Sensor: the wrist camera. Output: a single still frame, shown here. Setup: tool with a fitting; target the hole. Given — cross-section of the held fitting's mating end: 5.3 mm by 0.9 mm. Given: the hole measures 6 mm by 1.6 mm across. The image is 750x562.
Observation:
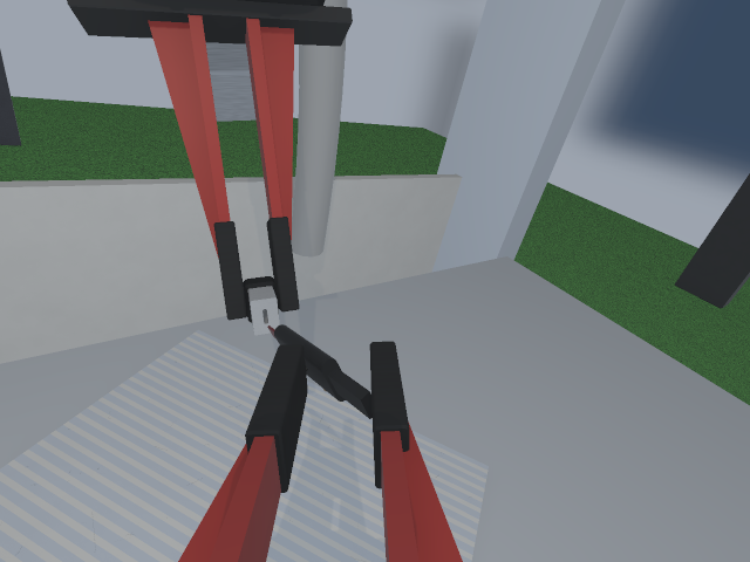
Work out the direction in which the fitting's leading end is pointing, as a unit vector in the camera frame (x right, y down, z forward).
[-0.62, -0.23, 0.75]
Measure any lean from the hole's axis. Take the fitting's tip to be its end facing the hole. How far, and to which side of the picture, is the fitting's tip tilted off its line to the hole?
19° to the left
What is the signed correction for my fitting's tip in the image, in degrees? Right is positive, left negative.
19°
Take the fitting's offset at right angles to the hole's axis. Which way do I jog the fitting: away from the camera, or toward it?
toward
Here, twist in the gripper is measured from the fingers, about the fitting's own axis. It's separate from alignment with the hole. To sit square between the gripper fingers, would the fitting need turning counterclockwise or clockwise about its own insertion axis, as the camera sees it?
Clockwise
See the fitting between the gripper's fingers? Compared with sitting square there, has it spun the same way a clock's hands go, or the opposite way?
It has spun the opposite way to a clock's hands, by 22°.
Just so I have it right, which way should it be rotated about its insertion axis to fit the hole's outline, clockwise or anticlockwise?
Clockwise
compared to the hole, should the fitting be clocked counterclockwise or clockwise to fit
clockwise
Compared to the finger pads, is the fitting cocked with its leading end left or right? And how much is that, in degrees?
36° left
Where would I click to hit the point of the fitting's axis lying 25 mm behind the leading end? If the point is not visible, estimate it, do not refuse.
(306, 357)
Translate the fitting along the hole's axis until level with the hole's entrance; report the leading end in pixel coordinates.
(268, 318)
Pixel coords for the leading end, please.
(271, 331)
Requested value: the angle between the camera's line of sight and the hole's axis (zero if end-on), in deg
23
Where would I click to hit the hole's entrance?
(265, 316)
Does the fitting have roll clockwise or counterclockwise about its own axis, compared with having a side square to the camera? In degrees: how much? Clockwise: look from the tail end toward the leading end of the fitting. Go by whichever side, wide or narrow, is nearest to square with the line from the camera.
18° clockwise
